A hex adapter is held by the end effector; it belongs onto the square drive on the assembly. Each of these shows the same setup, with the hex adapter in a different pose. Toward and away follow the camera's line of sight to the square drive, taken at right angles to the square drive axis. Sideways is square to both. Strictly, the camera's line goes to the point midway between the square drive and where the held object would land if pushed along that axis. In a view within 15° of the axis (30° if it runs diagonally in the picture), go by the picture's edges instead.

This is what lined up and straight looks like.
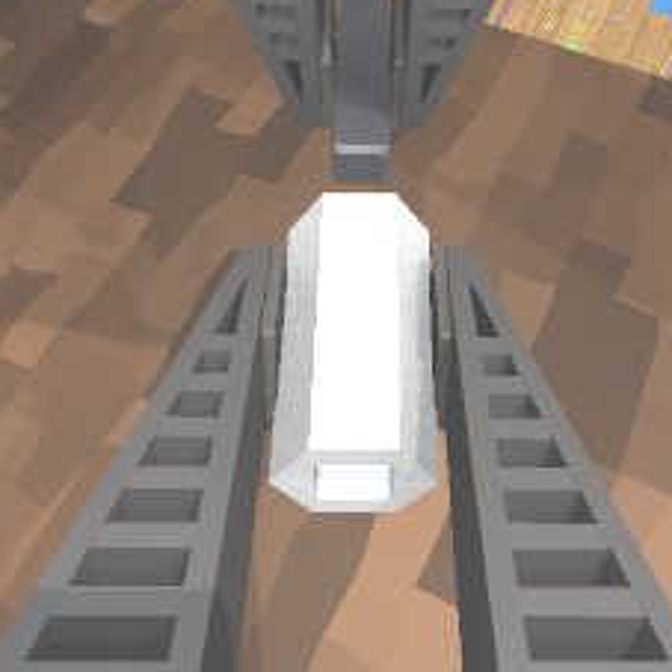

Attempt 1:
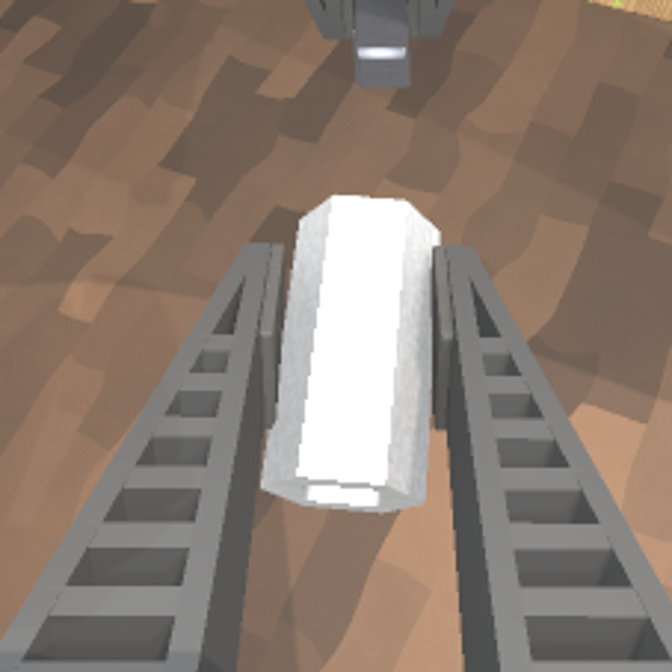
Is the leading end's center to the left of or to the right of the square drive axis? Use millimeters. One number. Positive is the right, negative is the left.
-1.9
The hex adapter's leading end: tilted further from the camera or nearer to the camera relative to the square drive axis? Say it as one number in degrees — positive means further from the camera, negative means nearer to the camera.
-11
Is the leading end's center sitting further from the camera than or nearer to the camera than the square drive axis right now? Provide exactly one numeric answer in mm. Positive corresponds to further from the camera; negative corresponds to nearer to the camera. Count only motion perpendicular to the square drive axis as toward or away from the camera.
1.2
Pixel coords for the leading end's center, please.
(370,224)
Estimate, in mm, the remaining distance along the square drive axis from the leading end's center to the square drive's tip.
30.9 mm

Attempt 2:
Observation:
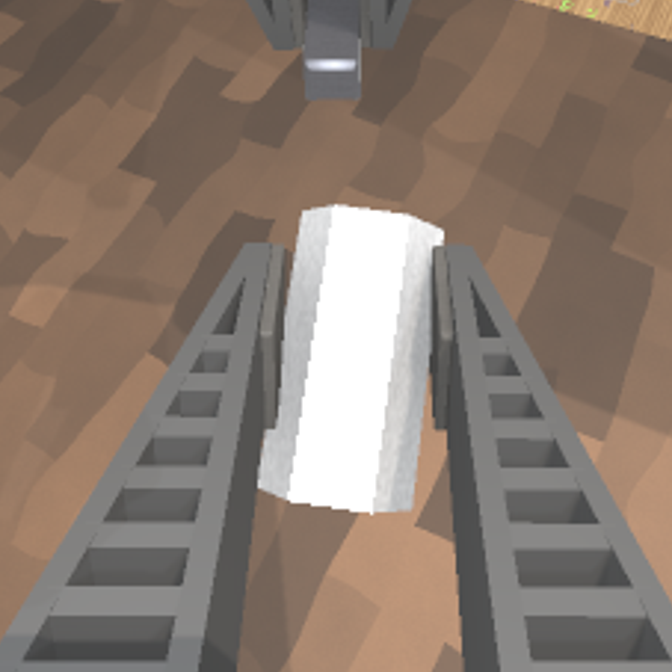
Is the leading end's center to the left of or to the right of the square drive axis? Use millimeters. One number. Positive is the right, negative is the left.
7.1
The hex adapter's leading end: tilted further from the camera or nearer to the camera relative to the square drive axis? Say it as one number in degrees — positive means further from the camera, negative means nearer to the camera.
-28
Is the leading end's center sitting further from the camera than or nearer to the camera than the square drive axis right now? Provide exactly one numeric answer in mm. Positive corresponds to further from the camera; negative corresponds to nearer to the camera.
0.2
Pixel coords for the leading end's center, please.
(373,219)
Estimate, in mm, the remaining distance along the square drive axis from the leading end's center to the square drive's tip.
27.3 mm

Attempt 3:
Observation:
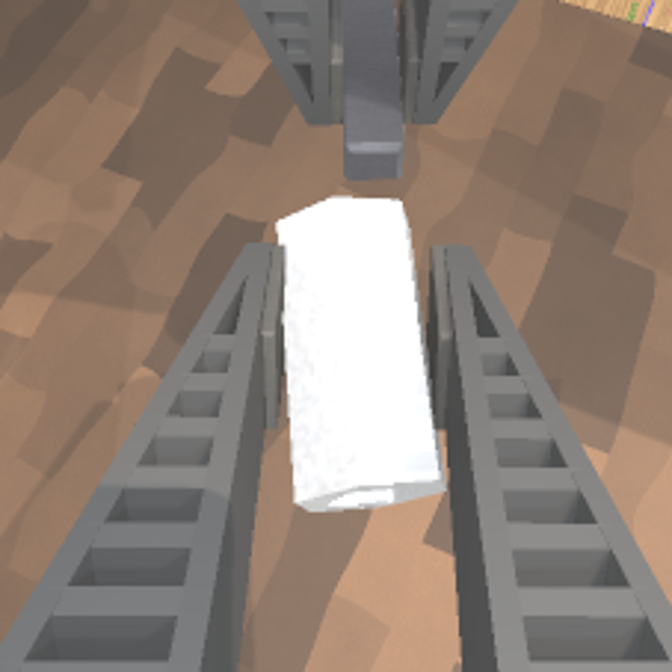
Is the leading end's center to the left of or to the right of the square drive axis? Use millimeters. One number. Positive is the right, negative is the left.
-4.6
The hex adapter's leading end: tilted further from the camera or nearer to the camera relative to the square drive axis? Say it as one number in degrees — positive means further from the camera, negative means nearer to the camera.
-10
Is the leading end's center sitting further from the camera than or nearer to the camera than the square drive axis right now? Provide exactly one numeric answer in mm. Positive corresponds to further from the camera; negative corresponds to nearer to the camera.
0.4
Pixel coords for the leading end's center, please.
(344,222)
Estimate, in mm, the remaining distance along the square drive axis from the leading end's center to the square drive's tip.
9.8 mm

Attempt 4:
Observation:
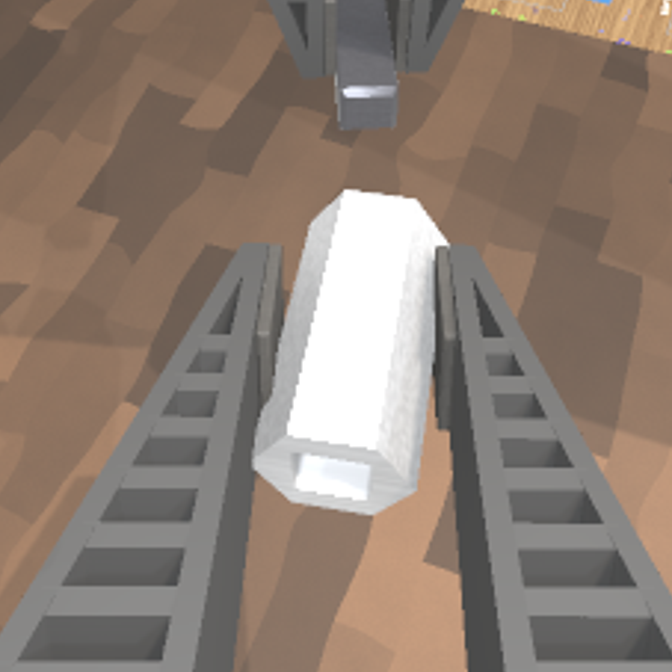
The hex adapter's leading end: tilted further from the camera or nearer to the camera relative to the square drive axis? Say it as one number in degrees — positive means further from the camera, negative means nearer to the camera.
2
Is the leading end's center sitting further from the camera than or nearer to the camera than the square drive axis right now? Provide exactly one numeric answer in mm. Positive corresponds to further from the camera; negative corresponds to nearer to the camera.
8.9
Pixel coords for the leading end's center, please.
(379,231)
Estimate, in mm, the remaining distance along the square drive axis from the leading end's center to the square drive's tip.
16.4 mm

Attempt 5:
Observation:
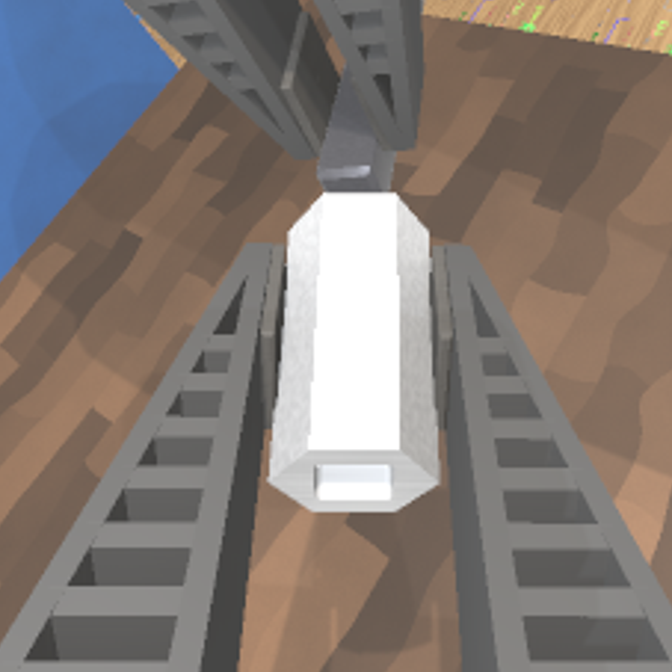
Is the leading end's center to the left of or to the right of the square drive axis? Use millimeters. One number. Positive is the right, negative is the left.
2.5
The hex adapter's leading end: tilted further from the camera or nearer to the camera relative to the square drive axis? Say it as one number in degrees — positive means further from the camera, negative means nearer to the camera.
-2
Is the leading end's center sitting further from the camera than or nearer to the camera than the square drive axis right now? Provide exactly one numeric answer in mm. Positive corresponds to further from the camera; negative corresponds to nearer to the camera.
-0.8
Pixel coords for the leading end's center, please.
(359,229)
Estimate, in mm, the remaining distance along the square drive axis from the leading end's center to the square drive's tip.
7.3 mm

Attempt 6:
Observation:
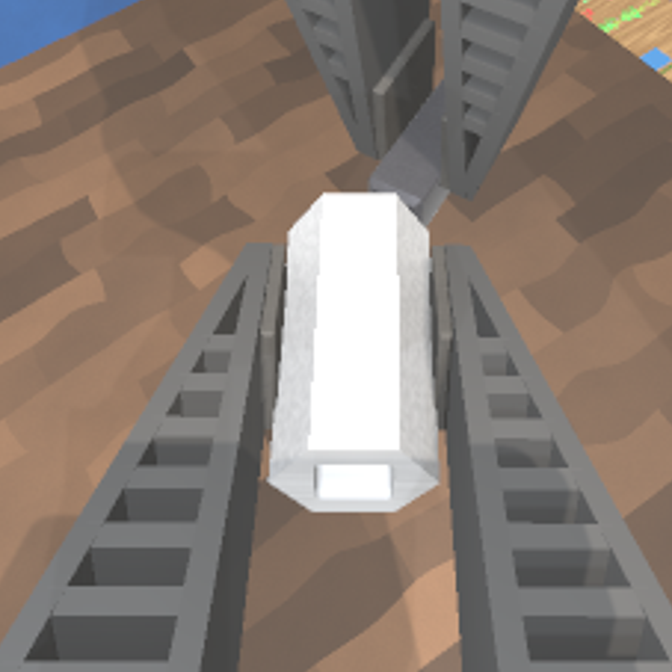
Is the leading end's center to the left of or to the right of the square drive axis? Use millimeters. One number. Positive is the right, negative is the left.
-2.5
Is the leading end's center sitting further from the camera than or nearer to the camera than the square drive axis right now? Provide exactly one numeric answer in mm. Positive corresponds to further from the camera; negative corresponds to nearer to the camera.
1.1
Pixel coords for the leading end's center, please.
(359,229)
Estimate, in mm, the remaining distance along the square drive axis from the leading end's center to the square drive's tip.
5.2 mm

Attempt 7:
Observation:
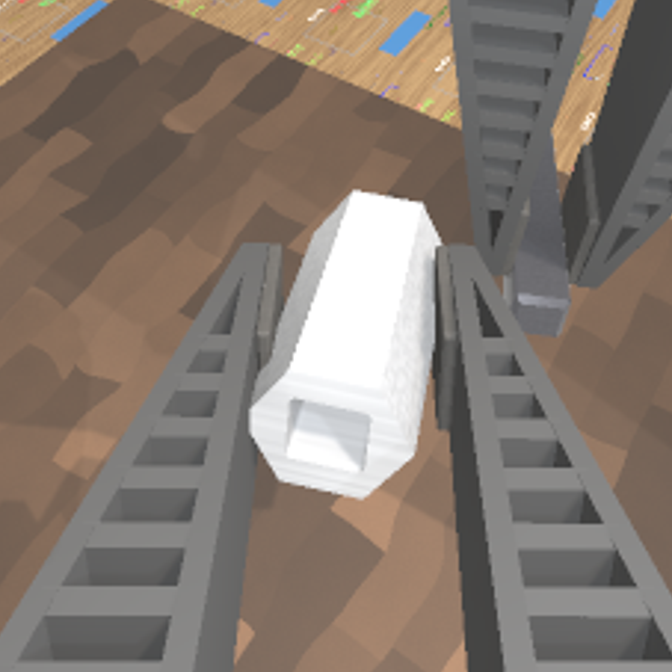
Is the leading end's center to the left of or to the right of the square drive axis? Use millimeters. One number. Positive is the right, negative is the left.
-25.0
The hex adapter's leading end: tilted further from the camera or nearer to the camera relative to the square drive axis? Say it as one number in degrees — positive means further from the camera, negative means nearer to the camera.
11
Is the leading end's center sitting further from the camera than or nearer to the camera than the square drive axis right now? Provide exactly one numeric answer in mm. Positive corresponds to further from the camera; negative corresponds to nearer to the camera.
-20.1
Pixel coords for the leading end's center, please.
(381,244)
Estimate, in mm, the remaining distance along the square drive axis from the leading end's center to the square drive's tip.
2.3 mm
